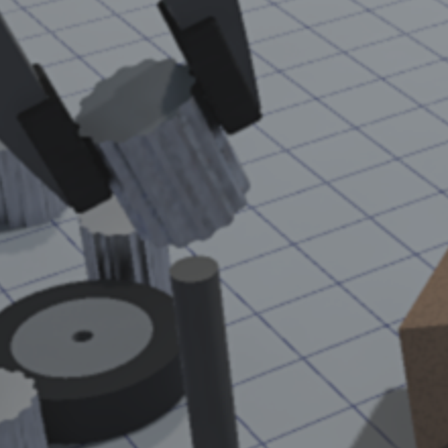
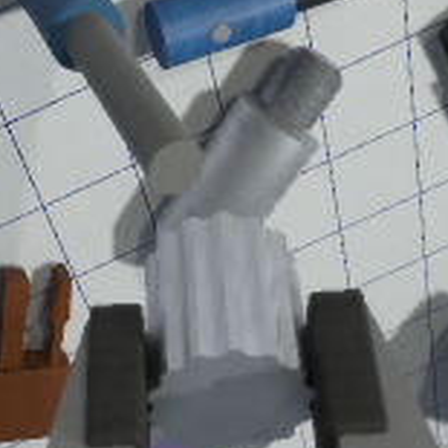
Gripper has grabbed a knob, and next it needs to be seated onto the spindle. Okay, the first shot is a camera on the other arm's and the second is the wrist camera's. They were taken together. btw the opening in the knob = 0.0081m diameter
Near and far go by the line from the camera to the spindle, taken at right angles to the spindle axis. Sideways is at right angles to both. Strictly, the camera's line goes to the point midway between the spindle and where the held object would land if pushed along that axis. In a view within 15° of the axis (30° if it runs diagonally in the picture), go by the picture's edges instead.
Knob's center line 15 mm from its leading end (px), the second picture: [226, 362]
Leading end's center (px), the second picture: [219, 270]
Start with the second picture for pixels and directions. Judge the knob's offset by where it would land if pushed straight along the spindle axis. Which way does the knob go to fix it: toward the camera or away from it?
Toward the camera, 5.2 mm.
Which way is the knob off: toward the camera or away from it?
Away from the camera, 5.2 mm.
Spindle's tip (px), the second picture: [176, 168]
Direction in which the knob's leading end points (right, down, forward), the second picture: [0.01, -0.79, 0.61]
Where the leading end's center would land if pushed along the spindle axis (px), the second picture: [177, 205]
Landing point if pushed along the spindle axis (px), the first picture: [202, 286]
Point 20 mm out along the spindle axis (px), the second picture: [236, 256]
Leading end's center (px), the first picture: [192, 204]
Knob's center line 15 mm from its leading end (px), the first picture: [152, 132]
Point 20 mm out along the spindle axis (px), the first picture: [180, 158]
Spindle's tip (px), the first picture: [194, 268]
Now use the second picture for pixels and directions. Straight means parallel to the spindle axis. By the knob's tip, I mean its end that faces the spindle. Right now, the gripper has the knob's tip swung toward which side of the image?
Right
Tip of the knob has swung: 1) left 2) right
2
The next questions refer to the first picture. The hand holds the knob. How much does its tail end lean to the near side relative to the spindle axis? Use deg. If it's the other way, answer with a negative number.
9
